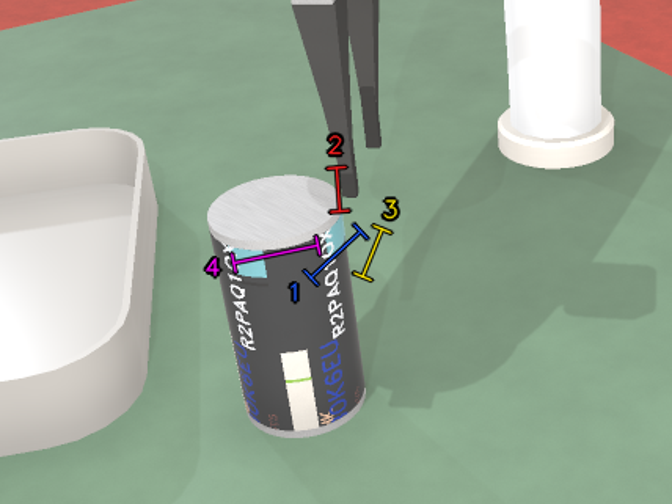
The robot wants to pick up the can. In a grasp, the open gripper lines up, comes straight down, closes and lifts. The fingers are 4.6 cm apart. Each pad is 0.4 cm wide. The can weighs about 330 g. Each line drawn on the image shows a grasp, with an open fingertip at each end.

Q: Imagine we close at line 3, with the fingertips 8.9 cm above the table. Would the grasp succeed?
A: No.
